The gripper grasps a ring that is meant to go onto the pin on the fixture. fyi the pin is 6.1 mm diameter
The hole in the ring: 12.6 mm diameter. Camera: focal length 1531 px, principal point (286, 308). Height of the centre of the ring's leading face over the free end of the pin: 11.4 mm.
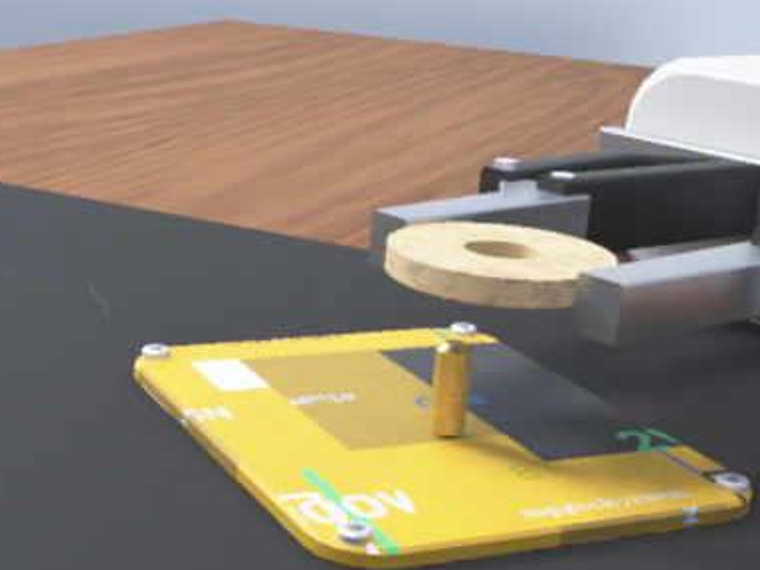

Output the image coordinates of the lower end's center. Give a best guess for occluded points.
(498, 277)
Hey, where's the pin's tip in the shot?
(455, 342)
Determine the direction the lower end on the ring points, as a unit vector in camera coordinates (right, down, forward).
[-0.06, 0.96, 0.28]
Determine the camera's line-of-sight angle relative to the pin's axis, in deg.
73°
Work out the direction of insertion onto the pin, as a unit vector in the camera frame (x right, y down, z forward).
[-0.06, 0.96, 0.28]
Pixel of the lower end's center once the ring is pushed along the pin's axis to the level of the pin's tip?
(491, 341)
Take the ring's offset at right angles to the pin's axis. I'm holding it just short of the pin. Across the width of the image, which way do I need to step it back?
To the left.
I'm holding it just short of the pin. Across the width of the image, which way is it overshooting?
To the right.
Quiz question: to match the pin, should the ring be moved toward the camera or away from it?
Toward it
